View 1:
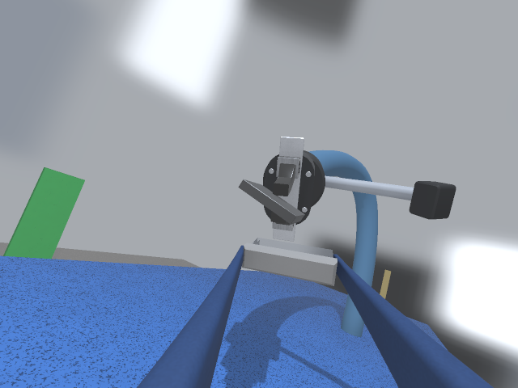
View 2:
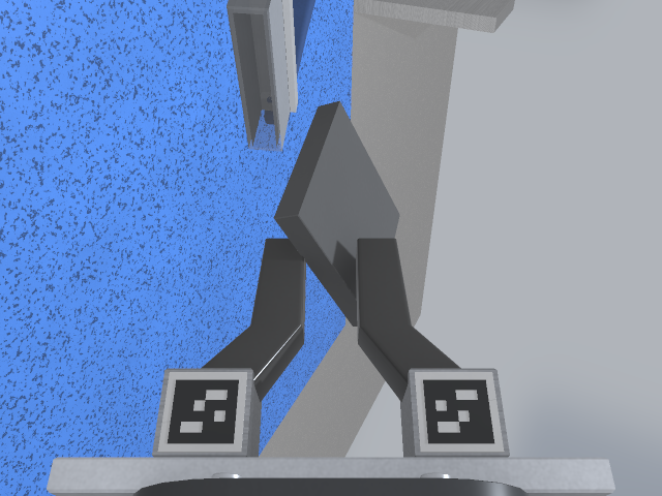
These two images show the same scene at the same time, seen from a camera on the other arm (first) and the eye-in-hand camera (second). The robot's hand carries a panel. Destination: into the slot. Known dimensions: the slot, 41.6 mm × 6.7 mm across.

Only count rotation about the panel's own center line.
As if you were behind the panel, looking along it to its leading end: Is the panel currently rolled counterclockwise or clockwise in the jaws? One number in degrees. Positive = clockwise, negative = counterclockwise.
-26
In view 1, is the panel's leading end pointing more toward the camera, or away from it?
toward
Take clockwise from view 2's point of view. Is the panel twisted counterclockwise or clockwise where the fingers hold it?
counterclockwise
